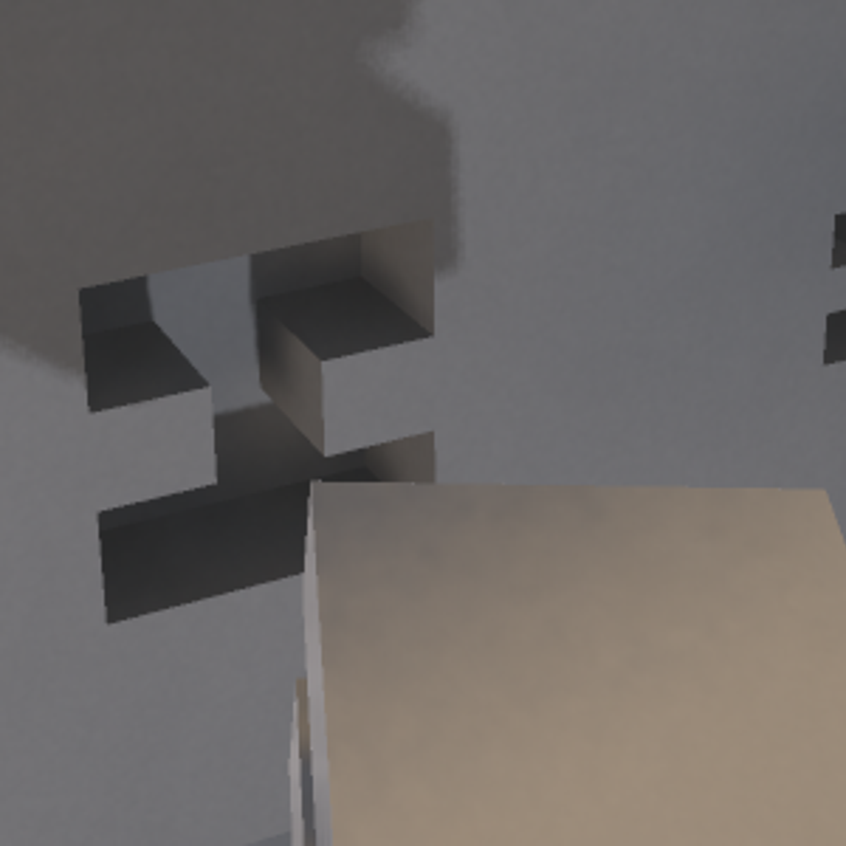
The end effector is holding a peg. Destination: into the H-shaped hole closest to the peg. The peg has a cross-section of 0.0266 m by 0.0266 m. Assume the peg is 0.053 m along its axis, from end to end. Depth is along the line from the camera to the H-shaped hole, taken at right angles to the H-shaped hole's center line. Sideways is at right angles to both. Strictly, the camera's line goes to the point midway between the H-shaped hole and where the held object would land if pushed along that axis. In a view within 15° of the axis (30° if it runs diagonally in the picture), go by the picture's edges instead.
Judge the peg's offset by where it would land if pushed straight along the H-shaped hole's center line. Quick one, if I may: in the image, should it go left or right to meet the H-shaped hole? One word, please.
left
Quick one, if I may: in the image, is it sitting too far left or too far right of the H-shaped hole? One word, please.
right
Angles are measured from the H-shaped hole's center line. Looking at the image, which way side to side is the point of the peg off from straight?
Right
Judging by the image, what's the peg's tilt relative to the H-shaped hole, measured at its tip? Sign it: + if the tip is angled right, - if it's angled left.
28°
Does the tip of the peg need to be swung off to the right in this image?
No.
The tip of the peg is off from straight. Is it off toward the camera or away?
toward
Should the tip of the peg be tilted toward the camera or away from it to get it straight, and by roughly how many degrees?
Away from the camera, 3°
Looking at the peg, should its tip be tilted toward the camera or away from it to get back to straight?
away
